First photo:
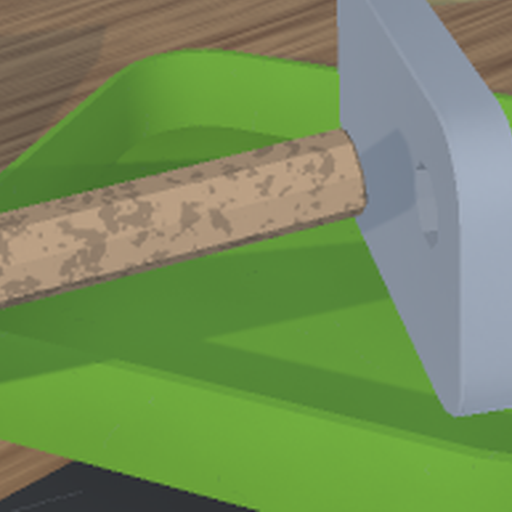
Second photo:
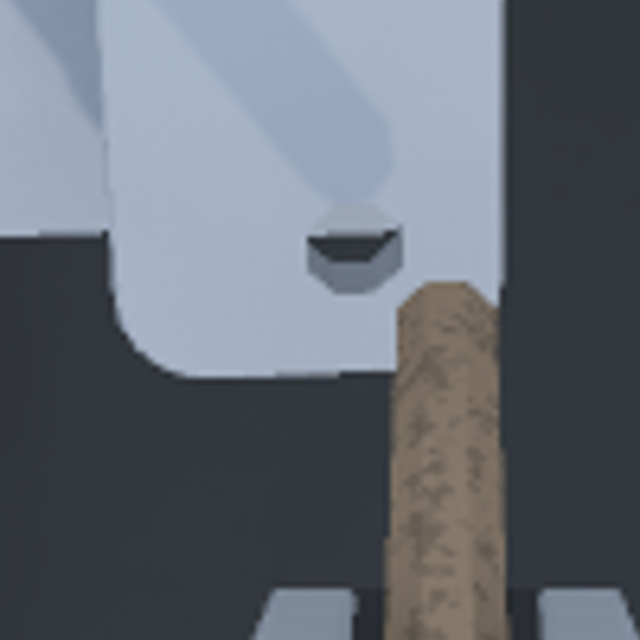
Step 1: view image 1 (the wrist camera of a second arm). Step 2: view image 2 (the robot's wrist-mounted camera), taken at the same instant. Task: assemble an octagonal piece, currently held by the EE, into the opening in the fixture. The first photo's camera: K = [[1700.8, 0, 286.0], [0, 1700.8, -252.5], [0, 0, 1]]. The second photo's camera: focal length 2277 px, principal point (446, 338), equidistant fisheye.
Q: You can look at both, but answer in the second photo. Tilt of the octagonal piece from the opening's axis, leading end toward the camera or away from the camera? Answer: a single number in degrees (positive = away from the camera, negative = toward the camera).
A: -1
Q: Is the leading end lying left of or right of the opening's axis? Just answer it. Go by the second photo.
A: right
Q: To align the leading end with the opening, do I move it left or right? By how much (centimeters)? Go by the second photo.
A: 0.75 cm left
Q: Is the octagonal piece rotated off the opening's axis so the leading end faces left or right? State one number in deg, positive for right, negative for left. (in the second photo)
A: +6
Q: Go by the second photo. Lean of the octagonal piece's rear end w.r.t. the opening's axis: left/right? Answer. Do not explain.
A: left
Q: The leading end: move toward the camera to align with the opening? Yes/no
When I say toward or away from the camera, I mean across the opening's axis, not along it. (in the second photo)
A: yes
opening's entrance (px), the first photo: (426, 205)
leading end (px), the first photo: (355, 170)
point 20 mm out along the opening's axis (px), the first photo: (265, 227)
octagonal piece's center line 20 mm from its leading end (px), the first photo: (190, 212)
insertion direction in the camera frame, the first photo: [0.98, -0.08, 0.18]
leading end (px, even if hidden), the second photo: (446, 322)
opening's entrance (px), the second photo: (354, 249)
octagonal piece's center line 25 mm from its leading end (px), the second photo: (446, 456)
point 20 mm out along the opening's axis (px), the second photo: (369, 337)
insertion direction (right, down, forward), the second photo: [-0.10, -0.44, 0.89]
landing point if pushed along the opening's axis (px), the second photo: (436, 280)
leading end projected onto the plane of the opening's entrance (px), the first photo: (434, 159)
